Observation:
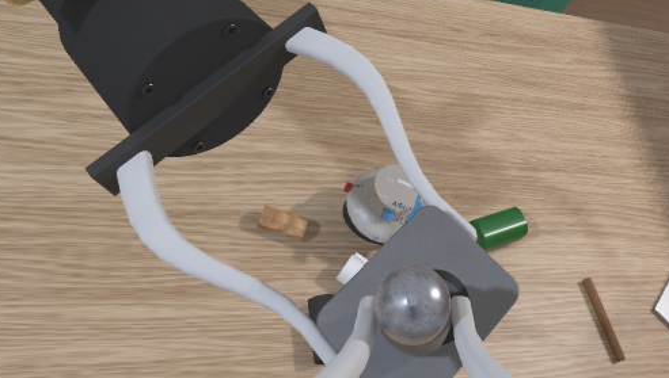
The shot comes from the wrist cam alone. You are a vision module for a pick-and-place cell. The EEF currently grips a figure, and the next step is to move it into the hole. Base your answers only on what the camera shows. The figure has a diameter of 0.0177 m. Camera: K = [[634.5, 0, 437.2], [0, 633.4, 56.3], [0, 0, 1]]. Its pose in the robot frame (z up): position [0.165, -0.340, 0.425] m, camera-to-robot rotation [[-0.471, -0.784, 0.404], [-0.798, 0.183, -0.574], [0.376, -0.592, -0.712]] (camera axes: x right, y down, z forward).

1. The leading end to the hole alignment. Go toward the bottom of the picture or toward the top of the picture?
up
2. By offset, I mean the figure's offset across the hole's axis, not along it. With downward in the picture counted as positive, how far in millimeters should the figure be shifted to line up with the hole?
-3.8 mm
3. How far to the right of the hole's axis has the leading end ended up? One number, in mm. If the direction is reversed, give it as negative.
-4.9
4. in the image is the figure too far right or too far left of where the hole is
too far left
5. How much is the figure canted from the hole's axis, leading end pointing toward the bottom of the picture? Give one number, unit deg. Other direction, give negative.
-1
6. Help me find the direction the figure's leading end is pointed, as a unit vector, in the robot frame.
[0.01, -0.42, -0.91]
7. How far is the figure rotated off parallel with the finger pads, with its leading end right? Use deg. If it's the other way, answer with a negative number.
+1
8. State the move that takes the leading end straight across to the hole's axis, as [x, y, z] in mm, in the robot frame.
[1.1, -5.6, 2.4]
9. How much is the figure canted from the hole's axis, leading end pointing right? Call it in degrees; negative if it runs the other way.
+1
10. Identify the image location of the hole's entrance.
[434, 306]
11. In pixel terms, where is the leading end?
[416, 320]
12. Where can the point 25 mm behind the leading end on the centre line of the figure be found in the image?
[414, 312]
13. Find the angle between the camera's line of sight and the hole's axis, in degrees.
7°
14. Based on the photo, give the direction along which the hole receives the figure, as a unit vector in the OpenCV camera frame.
[-0.03, 0.47, 0.88]
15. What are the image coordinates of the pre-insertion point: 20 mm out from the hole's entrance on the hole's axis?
[436, 296]
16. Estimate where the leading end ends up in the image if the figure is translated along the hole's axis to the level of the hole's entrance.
[416, 321]
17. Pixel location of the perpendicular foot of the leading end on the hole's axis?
[434, 305]
